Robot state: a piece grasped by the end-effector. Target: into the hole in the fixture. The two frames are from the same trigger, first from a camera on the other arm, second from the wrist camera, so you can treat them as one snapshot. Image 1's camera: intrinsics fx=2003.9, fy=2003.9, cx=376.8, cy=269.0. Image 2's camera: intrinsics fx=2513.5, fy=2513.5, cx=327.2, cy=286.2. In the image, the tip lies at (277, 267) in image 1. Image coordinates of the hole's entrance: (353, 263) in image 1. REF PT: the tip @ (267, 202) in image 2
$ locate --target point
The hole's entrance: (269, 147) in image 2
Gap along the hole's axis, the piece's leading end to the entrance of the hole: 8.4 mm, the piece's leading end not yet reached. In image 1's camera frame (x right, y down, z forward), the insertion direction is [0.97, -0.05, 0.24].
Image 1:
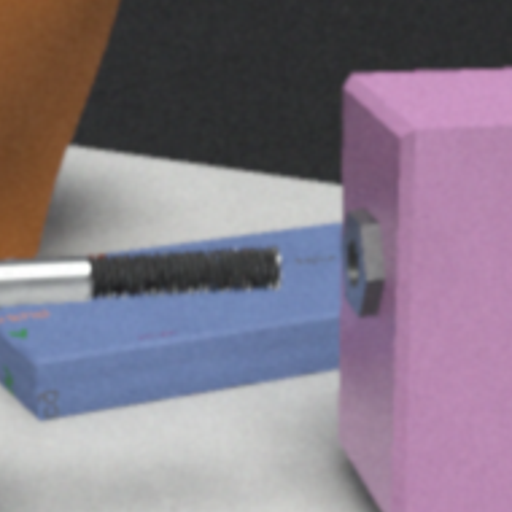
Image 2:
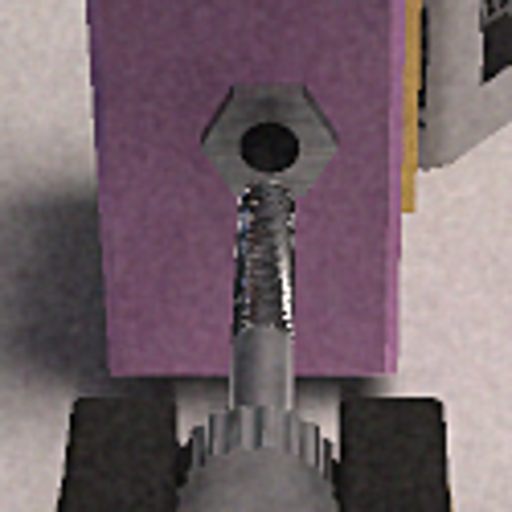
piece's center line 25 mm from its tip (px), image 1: (44, 280)
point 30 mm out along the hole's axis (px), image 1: (76, 278)
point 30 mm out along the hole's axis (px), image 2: (262, 358)
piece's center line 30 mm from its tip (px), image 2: (259, 427)
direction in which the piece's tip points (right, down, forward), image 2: [0.00, -0.59, 0.81]
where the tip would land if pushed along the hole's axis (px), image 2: (269, 148)
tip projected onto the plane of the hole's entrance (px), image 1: (353, 263)
